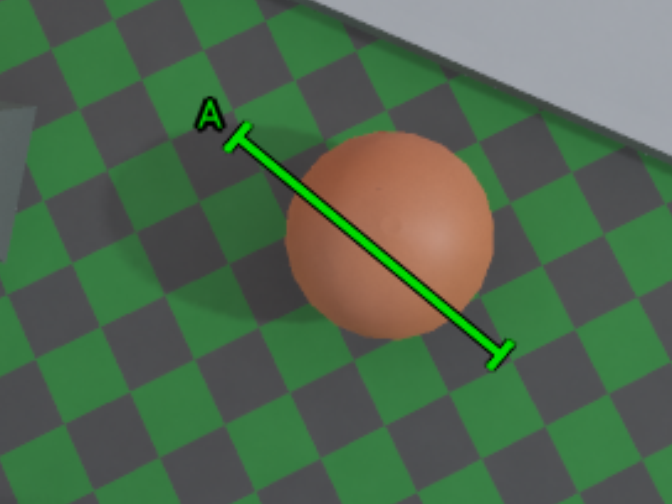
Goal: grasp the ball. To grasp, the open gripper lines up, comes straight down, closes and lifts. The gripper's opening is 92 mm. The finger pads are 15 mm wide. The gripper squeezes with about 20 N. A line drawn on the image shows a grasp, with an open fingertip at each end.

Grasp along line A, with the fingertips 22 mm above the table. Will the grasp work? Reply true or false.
true
